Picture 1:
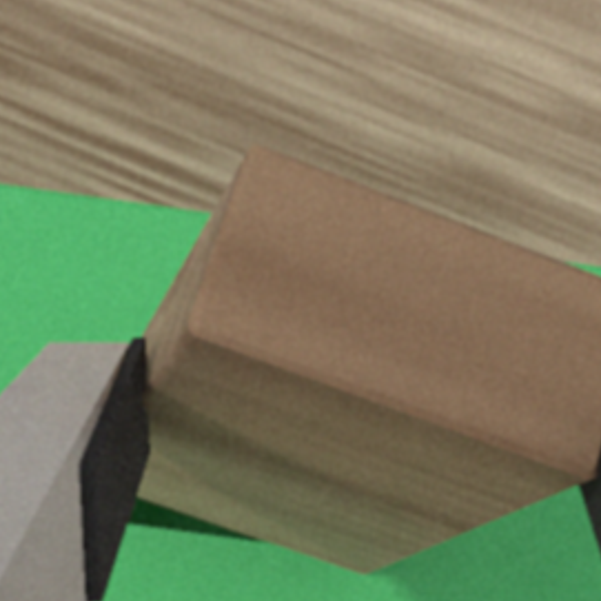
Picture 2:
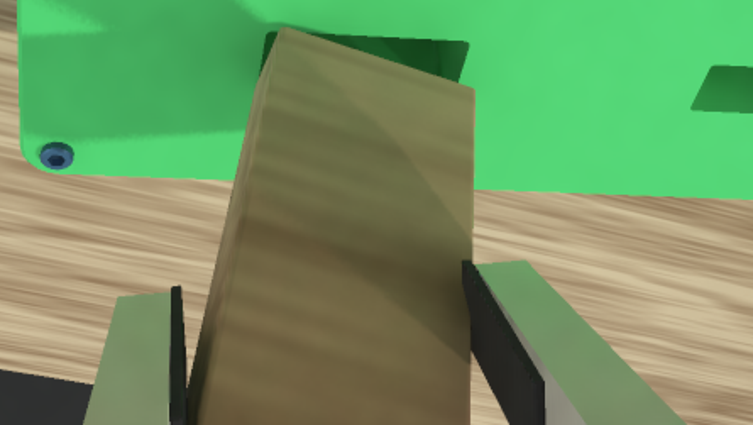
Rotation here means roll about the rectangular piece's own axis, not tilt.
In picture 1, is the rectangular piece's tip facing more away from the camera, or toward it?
Away

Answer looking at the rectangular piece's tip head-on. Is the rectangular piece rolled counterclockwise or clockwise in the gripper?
Counterclockwise
